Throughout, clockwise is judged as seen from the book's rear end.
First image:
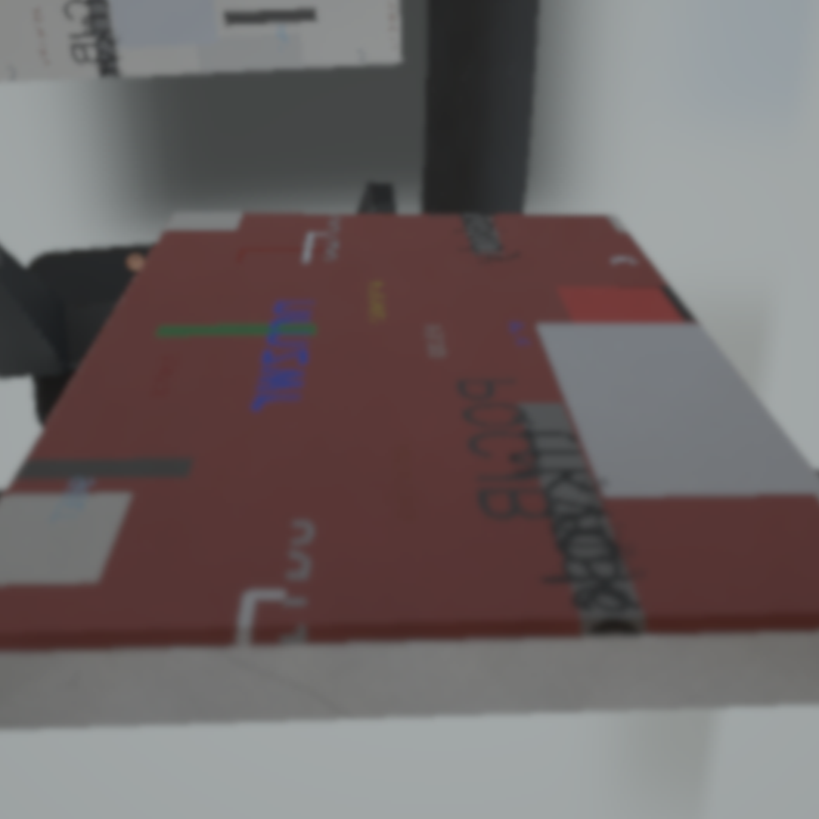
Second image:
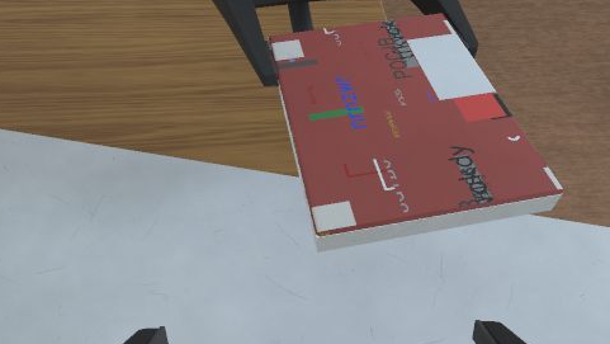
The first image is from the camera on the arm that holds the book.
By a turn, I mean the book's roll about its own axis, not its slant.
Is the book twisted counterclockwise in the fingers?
No
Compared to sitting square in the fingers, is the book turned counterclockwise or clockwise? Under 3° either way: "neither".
neither
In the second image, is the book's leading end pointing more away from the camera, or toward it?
Toward
